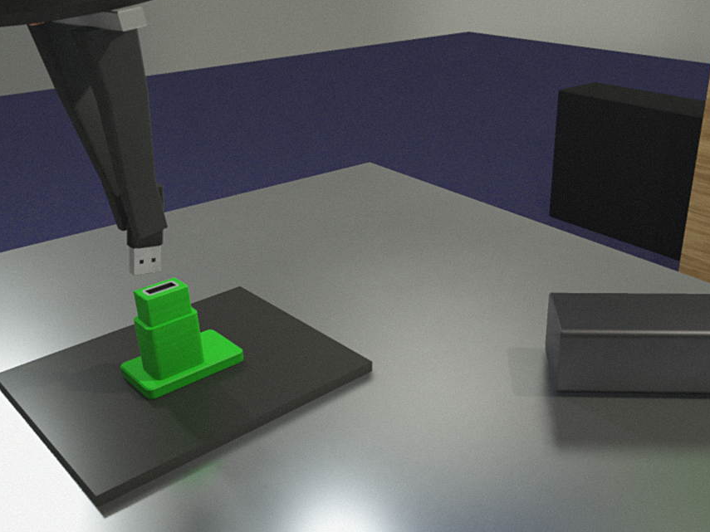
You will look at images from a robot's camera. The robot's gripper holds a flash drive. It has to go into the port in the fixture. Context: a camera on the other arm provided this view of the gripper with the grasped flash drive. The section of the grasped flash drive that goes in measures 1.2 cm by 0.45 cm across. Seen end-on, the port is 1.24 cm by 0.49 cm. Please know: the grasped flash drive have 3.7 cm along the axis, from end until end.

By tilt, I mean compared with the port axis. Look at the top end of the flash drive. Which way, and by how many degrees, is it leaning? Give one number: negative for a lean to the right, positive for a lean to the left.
-10°
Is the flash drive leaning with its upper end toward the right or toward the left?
Its upper end is leaning toward the right.
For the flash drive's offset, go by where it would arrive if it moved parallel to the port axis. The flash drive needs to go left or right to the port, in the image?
Right
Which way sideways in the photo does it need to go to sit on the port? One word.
right
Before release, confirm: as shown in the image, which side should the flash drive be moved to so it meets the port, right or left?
Right
